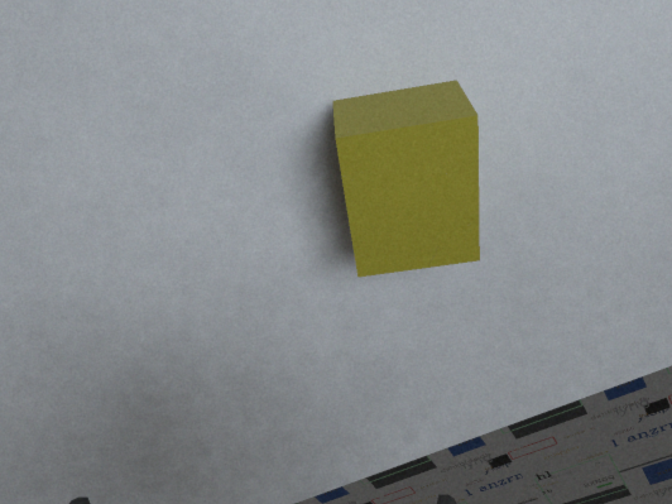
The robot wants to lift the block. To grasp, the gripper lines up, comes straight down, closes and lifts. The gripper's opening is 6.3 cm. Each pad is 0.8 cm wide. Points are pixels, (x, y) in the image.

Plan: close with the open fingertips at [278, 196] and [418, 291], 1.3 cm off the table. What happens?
It slips out as the fingers close.
